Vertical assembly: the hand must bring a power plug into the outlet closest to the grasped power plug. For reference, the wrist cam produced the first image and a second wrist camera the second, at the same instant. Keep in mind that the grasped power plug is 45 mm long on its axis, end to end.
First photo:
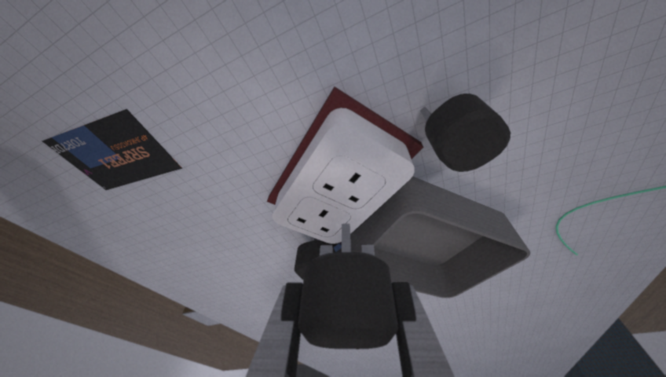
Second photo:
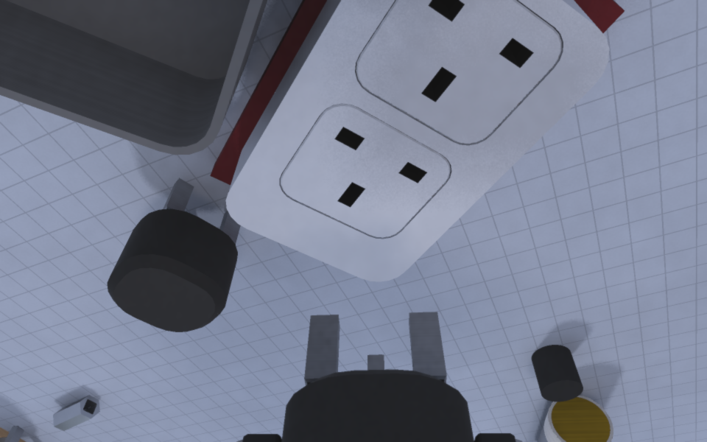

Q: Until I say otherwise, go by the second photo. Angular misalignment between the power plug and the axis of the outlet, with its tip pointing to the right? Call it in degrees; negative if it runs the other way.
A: -0.2
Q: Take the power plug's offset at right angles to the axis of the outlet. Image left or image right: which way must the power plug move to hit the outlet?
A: Image left
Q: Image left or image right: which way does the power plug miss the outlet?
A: Image right
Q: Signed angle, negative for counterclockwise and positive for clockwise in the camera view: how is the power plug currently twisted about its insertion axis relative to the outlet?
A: -35.1°
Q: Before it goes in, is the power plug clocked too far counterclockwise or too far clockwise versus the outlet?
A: counterclockwise
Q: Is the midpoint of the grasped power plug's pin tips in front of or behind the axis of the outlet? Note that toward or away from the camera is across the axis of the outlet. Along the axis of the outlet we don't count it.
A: behind
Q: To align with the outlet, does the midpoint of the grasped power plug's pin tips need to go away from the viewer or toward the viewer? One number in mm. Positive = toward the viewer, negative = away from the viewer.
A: 10
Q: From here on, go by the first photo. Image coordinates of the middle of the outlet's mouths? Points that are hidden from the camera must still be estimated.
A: [348, 185]
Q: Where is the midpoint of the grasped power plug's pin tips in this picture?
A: [346, 236]
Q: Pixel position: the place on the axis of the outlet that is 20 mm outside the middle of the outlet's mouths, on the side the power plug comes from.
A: [349, 205]
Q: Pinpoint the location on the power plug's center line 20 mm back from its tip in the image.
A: [347, 274]
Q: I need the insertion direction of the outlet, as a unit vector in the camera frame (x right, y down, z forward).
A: [0.02, -0.66, 0.75]
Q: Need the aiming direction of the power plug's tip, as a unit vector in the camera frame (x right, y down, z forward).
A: [0.02, -0.69, 0.72]
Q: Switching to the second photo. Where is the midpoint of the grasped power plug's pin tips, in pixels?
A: [375, 344]
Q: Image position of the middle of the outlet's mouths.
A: [364, 178]
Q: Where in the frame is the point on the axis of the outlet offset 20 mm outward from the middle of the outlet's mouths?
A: [364, 222]
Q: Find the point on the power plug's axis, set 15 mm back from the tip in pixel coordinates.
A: [376, 401]
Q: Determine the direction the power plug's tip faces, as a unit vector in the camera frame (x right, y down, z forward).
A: [0.01, -0.63, 0.78]
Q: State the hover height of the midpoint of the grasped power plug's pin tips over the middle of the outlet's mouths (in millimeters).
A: 52
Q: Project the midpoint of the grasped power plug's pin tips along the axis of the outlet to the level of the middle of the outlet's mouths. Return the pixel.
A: [372, 205]
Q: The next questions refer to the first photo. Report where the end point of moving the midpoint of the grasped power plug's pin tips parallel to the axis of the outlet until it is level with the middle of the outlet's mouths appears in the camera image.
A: [345, 173]
